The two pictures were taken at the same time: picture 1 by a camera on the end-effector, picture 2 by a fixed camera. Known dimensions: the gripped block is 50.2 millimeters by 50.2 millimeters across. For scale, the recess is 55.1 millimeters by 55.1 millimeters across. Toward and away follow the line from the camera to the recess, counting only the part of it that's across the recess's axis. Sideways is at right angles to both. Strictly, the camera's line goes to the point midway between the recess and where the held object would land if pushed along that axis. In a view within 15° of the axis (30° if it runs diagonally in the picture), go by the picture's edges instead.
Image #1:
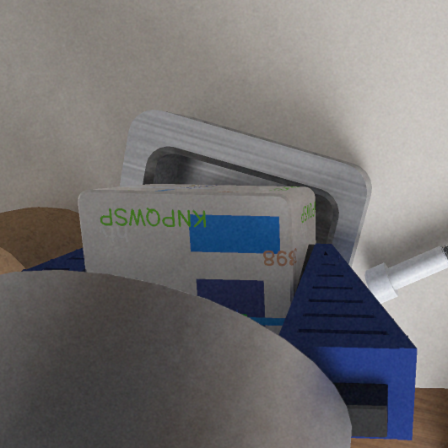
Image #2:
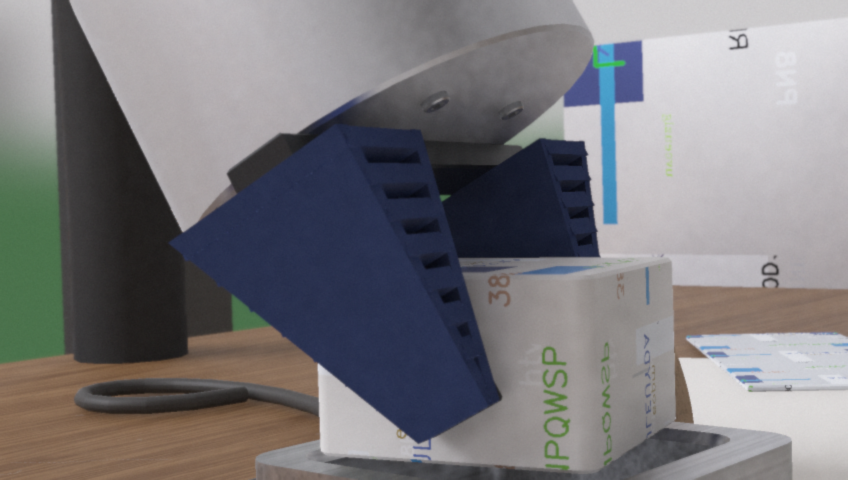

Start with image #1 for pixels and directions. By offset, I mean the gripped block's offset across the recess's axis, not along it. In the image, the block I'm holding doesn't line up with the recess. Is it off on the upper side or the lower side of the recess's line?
lower
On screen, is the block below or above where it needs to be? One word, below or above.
below
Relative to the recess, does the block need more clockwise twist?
Yes.
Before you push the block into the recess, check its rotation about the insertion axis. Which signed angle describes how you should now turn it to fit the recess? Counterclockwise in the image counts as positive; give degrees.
-15°
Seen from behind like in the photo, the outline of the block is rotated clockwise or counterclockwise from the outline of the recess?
counterclockwise
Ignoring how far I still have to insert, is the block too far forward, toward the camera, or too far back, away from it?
It's too far forward.
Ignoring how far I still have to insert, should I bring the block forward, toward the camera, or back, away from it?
I should bring it back.
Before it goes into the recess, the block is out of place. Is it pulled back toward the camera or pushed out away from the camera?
Pulled back
